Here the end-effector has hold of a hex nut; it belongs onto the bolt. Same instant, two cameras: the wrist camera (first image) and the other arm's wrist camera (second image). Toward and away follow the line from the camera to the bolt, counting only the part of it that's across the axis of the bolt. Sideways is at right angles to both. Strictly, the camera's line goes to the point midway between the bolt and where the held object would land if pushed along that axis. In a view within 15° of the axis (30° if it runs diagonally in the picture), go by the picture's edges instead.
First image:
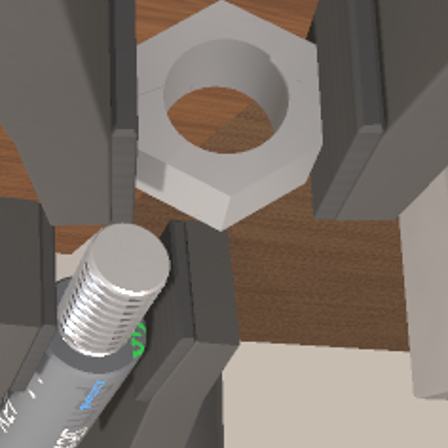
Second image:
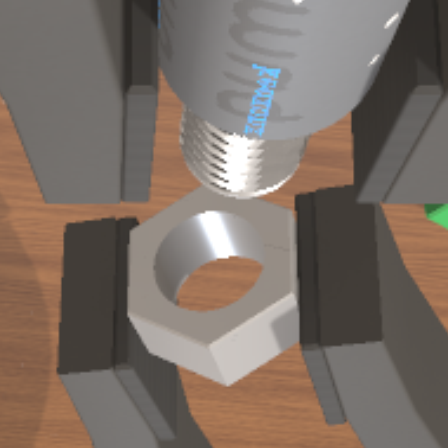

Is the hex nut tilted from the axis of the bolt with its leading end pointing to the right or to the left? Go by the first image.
right
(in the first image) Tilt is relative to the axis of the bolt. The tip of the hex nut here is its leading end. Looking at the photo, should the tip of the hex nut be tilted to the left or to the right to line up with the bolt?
To the left.
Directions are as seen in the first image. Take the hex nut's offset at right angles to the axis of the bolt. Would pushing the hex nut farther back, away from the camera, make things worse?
No
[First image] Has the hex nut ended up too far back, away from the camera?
No
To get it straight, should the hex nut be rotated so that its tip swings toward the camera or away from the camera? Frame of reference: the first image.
Toward the camera
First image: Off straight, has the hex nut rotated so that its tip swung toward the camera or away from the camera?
Away from the camera
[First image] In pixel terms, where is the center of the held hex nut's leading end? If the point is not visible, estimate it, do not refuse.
(216, 139)
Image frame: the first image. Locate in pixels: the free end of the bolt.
(130, 257)
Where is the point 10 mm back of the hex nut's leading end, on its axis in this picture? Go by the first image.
(226, 96)
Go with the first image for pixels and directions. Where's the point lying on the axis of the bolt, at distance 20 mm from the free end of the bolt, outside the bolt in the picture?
(180, 171)
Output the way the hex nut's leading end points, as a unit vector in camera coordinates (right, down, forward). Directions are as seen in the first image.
[0.01, 0.23, 0.97]
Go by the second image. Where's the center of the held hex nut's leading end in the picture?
(208, 260)
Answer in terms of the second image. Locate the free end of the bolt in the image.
(241, 140)
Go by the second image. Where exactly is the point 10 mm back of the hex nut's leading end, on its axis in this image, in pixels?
(226, 302)
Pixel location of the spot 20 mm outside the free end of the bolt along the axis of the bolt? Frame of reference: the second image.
(222, 216)
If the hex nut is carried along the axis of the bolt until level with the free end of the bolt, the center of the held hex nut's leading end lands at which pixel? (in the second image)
(232, 159)
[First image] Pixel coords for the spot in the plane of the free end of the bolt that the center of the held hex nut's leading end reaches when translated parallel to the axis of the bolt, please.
(137, 269)
